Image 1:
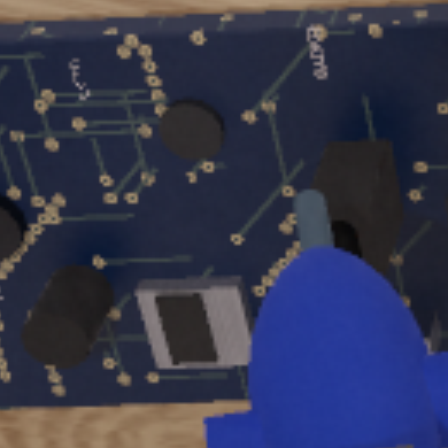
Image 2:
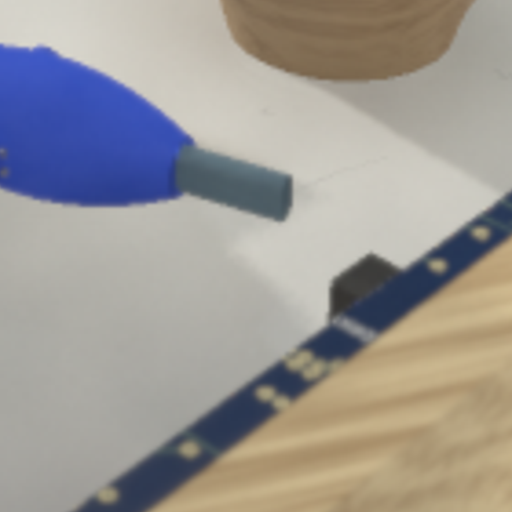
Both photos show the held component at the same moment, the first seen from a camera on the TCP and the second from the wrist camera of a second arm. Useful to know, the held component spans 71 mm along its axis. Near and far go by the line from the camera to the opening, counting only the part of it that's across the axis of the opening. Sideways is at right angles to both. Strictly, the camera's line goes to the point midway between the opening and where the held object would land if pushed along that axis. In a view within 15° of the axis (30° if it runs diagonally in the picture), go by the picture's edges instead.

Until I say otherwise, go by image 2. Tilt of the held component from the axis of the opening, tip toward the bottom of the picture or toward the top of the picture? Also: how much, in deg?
Up, 11°
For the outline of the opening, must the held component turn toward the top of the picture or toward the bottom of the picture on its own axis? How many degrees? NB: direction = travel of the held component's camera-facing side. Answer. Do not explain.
Up, 3°
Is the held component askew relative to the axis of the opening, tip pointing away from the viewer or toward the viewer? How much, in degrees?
Away, 12°
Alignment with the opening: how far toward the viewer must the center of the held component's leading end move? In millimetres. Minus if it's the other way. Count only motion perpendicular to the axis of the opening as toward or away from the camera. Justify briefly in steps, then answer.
Image 2: tip at [286, 199], opening at [348, 301]
Image 1: tip at [311, 215], opening at [343, 246]
Let g be the gap along the axis, d the offset away from image 2's camera, and s the offset downward in image 2
s ≈ -5.5 mm
In image 2 it looks 9.2 mm out along the axis: 0.89 g - 0.46 d - 0.01 s = 9.2
In image 1 it looks -1.6 mm out along the axis: 0.56 g + 0.78 d + 0.3 s = -1.6
Solving: g = 7.5 mm, d = -5.3 mm
Final answer: -5.3
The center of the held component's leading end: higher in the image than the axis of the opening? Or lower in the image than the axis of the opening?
Higher
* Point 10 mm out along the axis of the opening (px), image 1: [321, 310]
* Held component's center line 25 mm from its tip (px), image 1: [342, 385]
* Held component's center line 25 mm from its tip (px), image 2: [44, 127]
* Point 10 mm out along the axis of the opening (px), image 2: [264, 255]
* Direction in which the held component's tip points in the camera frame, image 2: [0.90, 0.28, -0.33]
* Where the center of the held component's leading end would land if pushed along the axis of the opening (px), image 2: [353, 233]
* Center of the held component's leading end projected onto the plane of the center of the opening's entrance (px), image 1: [328, 168]
